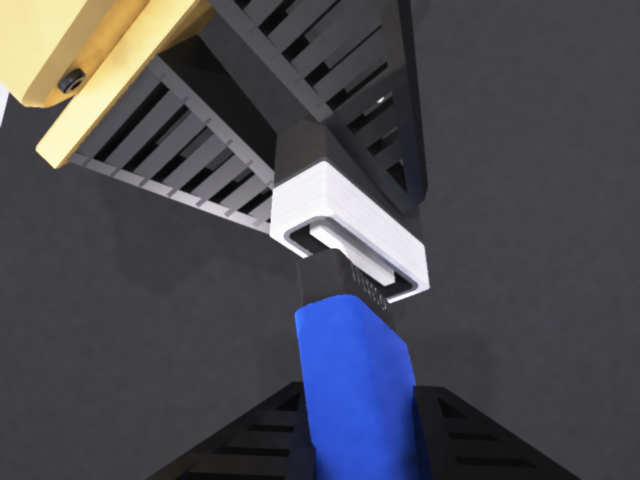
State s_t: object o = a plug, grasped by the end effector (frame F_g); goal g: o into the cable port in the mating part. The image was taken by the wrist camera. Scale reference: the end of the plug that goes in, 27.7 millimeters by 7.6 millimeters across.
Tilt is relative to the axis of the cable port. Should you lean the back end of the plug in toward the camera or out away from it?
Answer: toward

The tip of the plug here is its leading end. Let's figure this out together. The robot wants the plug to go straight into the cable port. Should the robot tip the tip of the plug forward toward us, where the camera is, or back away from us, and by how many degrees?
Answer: Back away from us, 4.6 degrees.

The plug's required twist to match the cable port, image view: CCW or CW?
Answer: CCW

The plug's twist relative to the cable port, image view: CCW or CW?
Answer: CW

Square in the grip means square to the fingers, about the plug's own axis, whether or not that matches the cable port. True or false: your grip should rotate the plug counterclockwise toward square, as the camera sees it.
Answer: False

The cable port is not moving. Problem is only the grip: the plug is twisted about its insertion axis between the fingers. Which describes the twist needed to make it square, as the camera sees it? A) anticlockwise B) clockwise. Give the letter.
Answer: B

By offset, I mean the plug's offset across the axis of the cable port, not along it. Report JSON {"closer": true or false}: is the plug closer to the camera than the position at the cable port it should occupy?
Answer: {"closer": false}

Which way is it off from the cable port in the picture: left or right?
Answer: Left

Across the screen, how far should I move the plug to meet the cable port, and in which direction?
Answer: 2 mm to the right

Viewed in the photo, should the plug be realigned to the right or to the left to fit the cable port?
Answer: Right

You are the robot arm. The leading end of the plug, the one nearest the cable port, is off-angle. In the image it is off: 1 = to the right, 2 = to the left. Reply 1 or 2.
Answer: 2
